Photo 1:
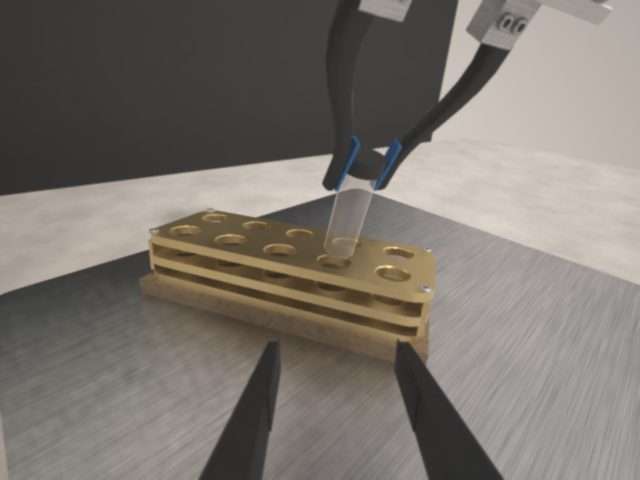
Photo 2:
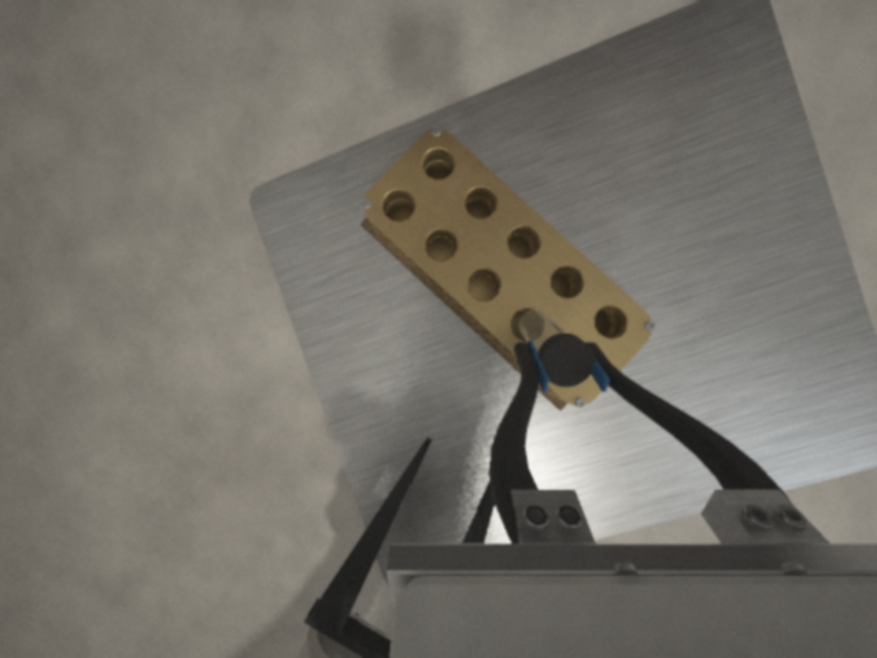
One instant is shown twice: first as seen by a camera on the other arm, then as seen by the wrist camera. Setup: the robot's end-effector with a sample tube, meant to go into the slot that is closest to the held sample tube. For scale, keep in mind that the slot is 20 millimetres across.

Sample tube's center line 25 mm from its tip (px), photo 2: (545, 336)
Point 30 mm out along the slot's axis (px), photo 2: (542, 321)
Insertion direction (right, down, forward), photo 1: [-0.09, 0.94, 0.34]
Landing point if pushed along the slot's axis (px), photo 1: (336, 260)
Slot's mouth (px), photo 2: (527, 324)
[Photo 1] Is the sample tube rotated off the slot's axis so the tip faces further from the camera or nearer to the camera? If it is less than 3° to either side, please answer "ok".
Further
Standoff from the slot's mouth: 7 mm
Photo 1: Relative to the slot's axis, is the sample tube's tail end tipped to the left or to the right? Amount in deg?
7° right
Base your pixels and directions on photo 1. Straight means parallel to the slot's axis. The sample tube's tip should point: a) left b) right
b
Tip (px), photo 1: (338, 250)
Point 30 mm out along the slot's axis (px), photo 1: (339, 214)
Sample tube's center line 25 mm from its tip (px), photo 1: (347, 217)
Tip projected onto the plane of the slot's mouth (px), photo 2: (530, 324)
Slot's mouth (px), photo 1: (333, 261)
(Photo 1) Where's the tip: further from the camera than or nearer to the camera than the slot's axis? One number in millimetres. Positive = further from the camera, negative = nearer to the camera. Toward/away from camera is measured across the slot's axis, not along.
1
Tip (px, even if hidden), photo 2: (534, 324)
